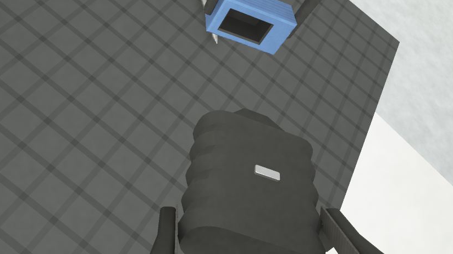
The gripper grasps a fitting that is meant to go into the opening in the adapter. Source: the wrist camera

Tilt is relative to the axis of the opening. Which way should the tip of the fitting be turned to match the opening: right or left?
Left

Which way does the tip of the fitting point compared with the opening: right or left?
Right

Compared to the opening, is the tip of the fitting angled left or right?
Right.

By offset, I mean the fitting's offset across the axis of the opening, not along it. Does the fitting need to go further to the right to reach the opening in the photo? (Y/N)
Y

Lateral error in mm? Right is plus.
-3.1 mm

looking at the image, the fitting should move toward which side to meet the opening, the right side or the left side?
the right side

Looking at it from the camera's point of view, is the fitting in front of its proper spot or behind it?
behind

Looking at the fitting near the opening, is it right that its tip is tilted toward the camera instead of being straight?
No

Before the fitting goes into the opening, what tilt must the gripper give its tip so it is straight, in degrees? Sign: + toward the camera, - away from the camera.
+6°

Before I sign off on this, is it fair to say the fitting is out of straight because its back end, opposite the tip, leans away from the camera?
No

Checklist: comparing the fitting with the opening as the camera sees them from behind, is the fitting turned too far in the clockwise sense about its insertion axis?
No

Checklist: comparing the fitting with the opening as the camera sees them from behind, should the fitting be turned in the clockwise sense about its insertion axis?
Yes

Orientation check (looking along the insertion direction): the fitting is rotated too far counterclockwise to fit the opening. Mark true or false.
True

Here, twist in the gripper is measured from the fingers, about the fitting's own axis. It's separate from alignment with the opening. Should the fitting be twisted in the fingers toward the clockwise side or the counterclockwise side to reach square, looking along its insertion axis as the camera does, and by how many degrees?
the counterclockwise side, 18 degrees

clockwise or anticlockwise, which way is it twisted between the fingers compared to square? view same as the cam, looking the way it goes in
clockwise
